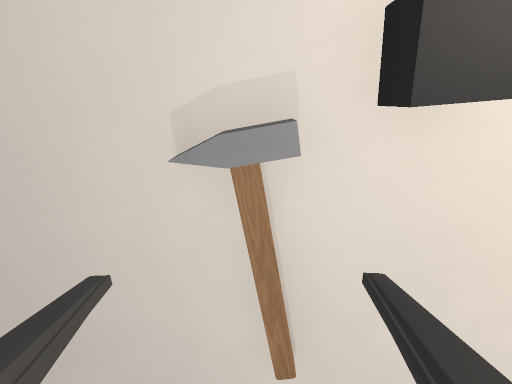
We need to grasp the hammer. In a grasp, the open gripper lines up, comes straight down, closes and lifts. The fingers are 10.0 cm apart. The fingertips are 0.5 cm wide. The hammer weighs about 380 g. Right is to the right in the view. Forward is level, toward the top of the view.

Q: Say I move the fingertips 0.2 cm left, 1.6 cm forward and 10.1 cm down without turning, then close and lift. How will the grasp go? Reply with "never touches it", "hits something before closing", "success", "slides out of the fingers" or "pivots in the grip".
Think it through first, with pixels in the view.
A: Open fingertips: (178, 172) and (310, 170)
Their height above the table: 1.3 cm
Way in: clear.
The fingers overlap it by 0.5 cm from their tips.
Width at the pads: 2.2 cm
Once gripped, the pads press on it about 10° from head-on.
Weight: about 380 g
Center of mass: (249, 169), 0.2 cm horizontally from the middle of where it's gripped
The pads can hold that.
Answer: success

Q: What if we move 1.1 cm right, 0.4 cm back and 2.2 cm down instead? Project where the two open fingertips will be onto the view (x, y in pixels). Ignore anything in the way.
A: (160, 255) and (366, 253)

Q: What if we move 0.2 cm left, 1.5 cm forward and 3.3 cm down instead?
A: (137, 211) and (335, 209)
